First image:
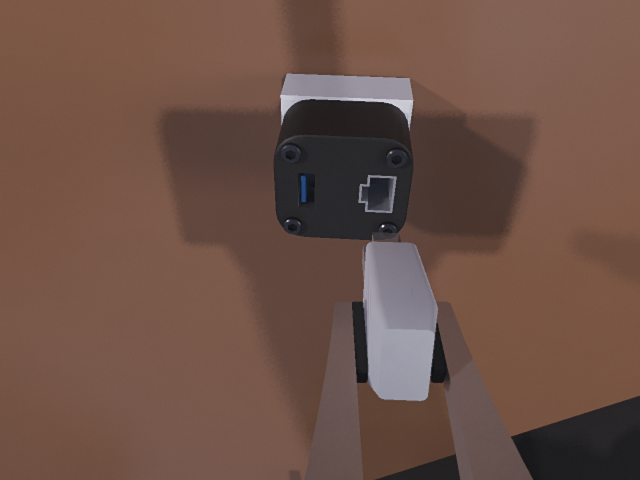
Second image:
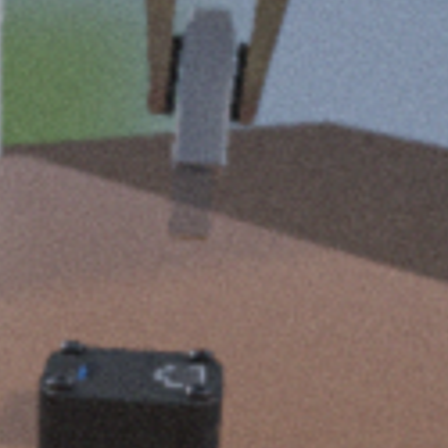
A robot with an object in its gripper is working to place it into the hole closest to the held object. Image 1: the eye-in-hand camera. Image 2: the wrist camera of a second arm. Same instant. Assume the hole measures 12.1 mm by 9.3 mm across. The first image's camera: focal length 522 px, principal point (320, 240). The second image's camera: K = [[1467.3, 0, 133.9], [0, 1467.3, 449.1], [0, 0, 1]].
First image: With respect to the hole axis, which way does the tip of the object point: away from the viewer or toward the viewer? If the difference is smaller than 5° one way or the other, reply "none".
Away
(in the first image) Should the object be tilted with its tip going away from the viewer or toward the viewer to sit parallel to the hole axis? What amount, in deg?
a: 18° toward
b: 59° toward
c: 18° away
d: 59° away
a
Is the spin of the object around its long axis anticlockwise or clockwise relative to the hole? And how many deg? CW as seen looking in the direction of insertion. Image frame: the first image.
1° anticlockwise
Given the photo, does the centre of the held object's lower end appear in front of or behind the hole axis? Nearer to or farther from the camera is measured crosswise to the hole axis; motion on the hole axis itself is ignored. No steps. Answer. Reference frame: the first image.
In front
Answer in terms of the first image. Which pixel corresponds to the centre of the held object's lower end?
(384, 253)
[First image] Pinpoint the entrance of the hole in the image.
(380, 194)
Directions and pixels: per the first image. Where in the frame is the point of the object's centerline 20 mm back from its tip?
(390, 288)
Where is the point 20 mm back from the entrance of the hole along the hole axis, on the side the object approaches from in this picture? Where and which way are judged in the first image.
(382, 235)
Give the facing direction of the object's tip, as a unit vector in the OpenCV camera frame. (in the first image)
[0.04, -0.36, 0.93]
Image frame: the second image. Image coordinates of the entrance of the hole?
(184, 376)
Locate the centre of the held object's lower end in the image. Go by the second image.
(192, 238)
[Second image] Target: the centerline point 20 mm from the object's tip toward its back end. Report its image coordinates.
(200, 148)
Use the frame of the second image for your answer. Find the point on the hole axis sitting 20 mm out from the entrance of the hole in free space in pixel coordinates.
(190, 291)
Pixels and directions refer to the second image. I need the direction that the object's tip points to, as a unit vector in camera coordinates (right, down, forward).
[-0.08, 1.00, 0.05]
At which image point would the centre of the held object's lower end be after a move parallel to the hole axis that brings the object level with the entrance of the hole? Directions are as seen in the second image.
(184, 371)
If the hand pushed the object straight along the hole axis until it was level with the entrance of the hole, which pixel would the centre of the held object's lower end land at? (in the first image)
(380, 185)
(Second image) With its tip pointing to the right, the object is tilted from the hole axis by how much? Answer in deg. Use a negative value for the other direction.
-1
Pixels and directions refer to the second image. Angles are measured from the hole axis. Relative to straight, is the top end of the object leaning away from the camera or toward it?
It leans 18 degrees away from the camera.
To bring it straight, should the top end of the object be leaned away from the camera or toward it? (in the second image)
Lean it 18 degrees toward the camera.
